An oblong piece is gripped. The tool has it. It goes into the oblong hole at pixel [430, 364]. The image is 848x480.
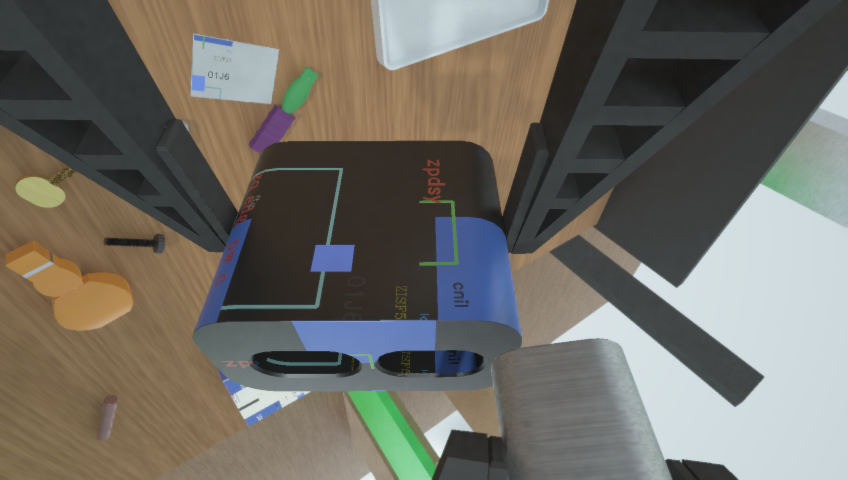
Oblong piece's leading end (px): [554, 358]
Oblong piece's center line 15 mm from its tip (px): [584, 475]
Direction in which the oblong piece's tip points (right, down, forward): [-0.03, -0.74, 0.68]
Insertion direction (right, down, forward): [0.00, -0.78, 0.63]
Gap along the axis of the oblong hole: 7.5 mm
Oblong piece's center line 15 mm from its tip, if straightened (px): [579, 477]
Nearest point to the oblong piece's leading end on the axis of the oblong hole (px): [431, 404]
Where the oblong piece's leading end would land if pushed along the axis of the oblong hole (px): [544, 311]
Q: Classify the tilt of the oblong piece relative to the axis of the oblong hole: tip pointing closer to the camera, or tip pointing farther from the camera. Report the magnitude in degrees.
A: Farther, 3 degrees
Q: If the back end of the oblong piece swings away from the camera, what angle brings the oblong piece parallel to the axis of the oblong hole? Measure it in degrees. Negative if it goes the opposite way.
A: 3
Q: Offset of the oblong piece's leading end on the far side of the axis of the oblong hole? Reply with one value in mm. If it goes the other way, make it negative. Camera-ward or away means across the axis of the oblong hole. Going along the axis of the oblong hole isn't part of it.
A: -17.2
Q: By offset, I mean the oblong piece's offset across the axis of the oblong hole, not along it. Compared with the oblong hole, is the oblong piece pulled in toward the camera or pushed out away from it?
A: Pulled in
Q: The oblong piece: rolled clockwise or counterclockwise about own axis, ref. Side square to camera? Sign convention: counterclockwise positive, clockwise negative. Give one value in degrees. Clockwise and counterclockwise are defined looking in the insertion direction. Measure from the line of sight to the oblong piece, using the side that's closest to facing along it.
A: -6
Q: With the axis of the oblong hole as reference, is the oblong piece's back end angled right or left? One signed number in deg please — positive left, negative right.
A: -2
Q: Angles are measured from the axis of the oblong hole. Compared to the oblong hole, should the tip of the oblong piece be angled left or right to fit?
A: Right.
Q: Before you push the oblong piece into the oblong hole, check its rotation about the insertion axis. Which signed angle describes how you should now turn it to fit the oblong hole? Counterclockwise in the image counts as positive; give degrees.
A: -13°
